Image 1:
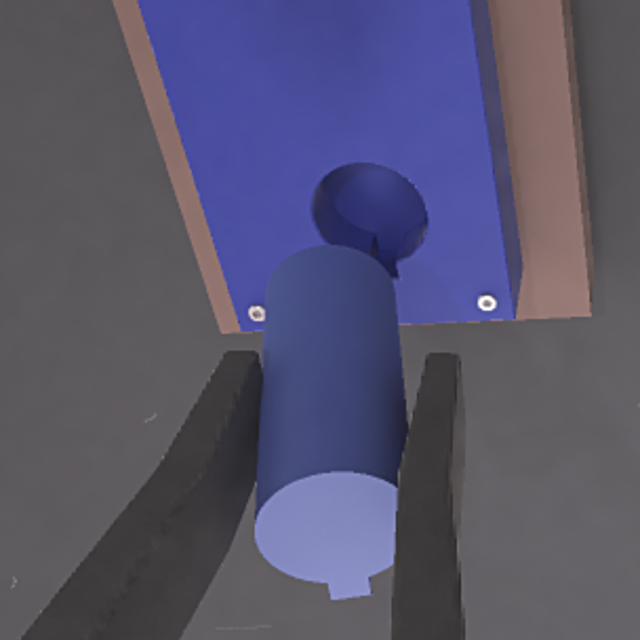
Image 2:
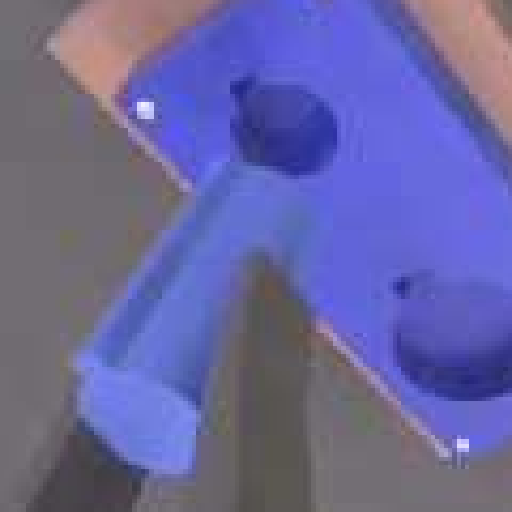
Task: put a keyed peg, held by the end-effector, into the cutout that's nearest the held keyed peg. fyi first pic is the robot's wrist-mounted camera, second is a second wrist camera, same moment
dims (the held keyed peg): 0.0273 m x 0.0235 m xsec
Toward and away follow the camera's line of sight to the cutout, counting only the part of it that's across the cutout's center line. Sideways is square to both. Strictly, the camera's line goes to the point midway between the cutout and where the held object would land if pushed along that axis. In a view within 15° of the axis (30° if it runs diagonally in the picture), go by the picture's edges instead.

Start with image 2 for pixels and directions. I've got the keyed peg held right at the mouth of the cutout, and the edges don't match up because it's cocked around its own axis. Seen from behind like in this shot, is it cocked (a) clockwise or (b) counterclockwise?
a

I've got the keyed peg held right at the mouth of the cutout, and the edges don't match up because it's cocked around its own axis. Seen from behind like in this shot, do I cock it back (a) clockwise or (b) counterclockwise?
b

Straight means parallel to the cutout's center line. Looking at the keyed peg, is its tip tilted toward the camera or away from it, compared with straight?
toward
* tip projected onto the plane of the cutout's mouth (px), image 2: (291, 137)
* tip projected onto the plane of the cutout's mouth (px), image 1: (364, 209)

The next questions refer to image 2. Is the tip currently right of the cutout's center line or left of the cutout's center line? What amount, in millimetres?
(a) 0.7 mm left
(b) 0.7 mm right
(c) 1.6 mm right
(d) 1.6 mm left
c

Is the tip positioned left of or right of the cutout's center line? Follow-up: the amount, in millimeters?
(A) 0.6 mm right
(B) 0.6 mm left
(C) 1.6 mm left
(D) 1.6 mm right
D
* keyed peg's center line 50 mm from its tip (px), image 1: (336, 488)
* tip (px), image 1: (331, 298)

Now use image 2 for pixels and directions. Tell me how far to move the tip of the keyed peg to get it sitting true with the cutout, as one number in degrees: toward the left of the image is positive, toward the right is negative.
10°

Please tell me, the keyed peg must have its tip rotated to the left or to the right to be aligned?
To the left.

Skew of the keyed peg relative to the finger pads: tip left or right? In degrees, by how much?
right, 12 degrees
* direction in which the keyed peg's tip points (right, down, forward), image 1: [-0.20, -0.62, 0.75]
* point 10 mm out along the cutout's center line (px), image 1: (360, 240)
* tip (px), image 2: (269, 215)
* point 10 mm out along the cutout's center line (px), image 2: (278, 155)
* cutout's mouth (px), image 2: (285, 134)
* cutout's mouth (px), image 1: (369, 215)

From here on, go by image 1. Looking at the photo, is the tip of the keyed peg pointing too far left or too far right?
It's pointing too far left.
